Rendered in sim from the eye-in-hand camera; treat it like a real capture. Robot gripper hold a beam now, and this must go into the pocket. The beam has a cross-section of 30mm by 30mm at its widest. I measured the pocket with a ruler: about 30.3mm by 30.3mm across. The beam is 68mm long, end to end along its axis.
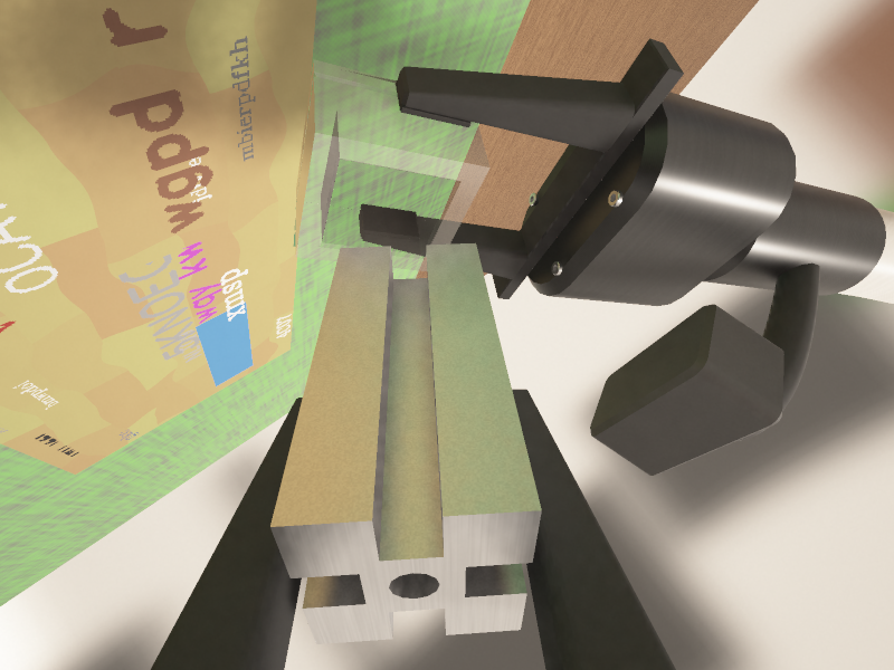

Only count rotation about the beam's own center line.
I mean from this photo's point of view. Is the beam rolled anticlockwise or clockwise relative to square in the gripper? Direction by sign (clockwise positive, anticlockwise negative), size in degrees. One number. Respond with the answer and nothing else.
0
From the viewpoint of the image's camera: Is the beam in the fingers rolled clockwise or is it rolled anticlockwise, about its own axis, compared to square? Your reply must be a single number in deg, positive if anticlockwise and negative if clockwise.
0
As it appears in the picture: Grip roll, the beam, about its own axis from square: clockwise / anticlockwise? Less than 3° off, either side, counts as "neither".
neither
